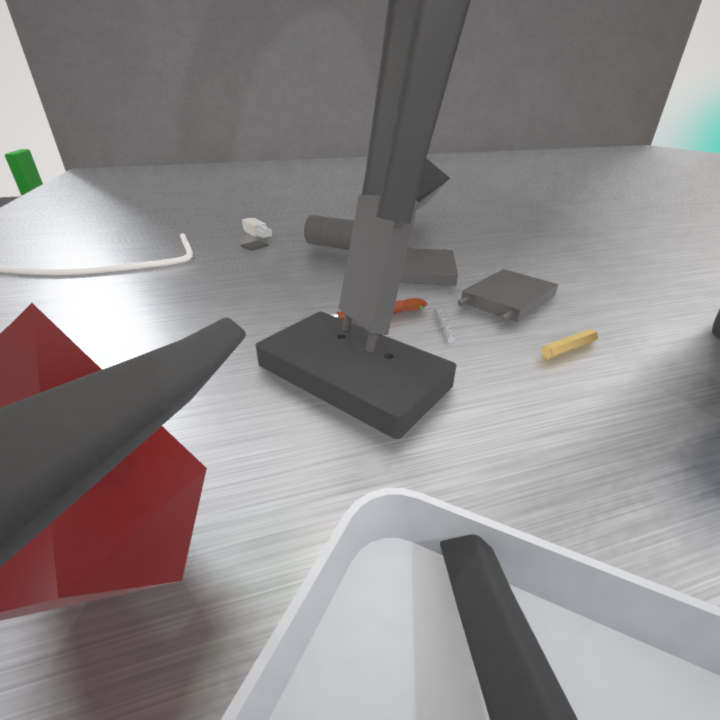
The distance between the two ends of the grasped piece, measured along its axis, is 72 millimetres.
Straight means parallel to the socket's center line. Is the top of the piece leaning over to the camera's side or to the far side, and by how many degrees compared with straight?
To the far side, 14.3 degrees.
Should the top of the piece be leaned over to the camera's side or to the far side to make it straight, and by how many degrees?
To the camera's side, 14.3 degrees.
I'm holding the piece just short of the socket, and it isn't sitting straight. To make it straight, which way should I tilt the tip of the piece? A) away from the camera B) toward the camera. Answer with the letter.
A
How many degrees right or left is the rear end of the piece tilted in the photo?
10.5° right.
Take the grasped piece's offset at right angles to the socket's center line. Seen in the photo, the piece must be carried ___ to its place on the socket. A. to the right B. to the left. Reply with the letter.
A
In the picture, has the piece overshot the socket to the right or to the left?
It has overshot to the left.
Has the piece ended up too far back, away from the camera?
No
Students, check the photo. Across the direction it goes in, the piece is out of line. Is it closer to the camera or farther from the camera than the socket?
Closer
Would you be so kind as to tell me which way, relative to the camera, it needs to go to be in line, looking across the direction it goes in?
Away from the camera
